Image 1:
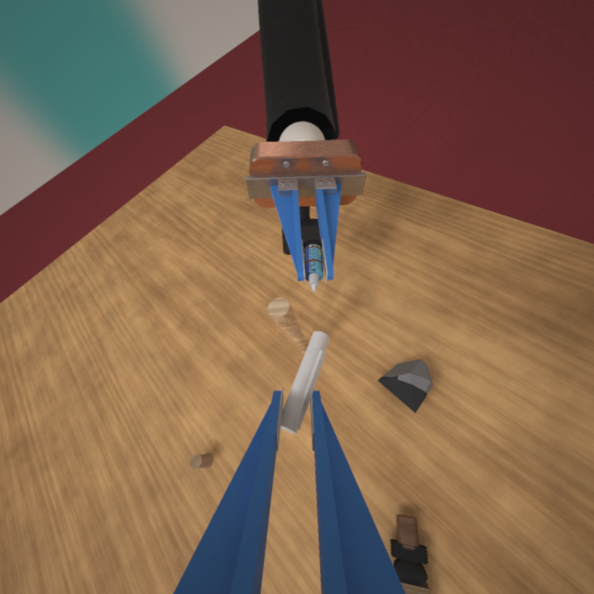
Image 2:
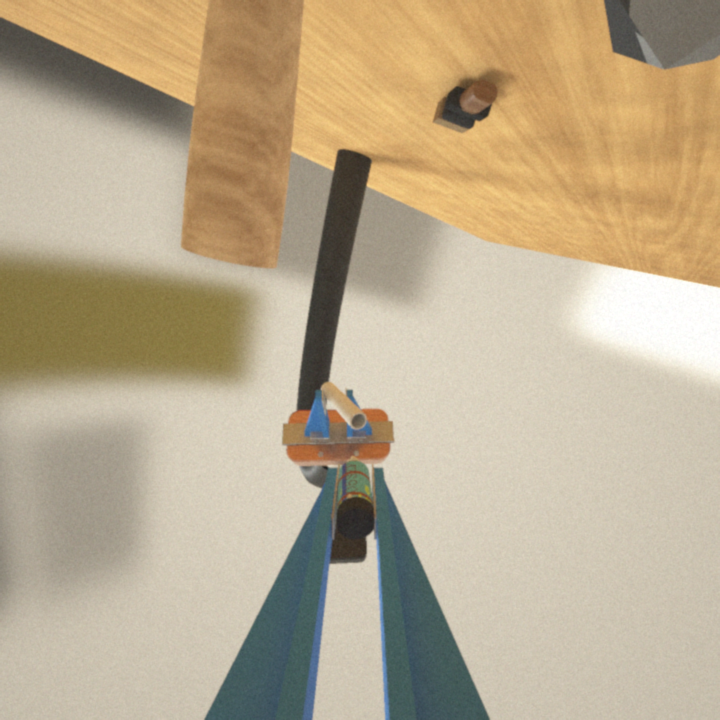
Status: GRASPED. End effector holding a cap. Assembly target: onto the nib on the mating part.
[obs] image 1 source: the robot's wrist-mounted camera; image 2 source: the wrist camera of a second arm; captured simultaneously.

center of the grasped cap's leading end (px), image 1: [321, 335]
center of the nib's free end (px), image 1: [314, 291]
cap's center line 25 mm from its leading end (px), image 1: [307, 372]
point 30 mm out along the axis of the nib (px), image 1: [315, 331]
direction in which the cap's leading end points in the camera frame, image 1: [0.36, -0.77, 0.53]
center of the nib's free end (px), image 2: [353, 457]
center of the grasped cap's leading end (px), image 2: [358, 421]
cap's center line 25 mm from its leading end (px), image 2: [343, 404]
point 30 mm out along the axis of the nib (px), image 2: [351, 429]
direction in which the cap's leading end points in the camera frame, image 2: [0.40, 0.25, -0.88]
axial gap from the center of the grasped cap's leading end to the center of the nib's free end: 30.5 mm
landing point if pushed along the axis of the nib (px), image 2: [361, 448]
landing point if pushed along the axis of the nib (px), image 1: [319, 295]

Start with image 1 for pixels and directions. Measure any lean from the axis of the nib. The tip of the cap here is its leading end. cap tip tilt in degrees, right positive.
21

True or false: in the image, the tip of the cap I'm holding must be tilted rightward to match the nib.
False

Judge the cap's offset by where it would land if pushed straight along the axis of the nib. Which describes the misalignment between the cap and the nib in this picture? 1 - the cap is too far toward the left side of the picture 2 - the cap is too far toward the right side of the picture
2

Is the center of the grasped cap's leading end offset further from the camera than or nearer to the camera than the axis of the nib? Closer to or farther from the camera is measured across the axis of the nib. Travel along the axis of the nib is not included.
further

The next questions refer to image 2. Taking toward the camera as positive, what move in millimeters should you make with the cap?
-4.6 mm

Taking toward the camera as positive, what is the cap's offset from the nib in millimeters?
4.6 mm
